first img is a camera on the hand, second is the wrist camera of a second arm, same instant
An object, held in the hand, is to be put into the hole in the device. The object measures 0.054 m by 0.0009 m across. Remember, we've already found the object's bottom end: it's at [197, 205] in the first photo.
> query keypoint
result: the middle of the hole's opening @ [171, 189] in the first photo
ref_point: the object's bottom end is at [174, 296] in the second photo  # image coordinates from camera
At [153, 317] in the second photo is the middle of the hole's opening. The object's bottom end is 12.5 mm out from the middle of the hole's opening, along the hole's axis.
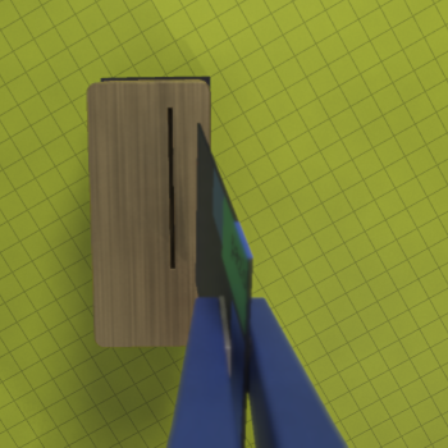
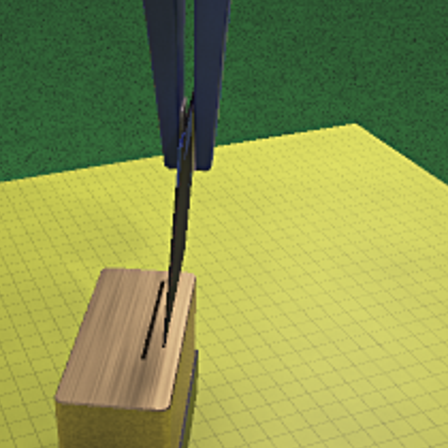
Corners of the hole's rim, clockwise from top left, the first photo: [167, 110], [172, 110], [175, 266], [170, 266]
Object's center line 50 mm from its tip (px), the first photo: [218, 288]
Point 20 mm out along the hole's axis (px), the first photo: [169, 202]
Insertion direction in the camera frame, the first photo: [0.00, -0.11, 0.99]
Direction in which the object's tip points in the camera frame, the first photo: [-0.09, -0.29, 0.95]
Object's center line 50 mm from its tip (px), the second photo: [183, 191]
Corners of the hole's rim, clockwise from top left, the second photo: [160, 281], [164, 282], [145, 358], [141, 357]
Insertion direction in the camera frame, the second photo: [0.00, 0.81, 0.59]
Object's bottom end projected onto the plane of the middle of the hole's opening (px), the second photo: [174, 323]
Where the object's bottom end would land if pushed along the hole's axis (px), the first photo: [197, 197]
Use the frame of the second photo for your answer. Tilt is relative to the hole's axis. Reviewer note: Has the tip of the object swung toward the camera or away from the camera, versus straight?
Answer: The tip has swung 11° away from the camera.
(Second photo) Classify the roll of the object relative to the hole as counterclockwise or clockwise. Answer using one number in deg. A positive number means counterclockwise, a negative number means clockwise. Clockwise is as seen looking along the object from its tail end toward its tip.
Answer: -1
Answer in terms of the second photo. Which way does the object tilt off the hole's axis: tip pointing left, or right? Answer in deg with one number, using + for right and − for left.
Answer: -3
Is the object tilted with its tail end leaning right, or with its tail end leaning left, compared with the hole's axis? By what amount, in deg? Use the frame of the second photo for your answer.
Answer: Right, 3°
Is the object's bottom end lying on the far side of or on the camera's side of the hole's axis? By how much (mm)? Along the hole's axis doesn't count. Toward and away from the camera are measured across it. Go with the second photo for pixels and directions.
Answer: Camera's side, 4.0 mm
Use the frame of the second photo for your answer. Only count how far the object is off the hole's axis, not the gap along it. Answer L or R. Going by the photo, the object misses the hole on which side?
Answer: R
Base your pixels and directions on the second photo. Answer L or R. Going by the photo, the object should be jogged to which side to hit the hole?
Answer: L
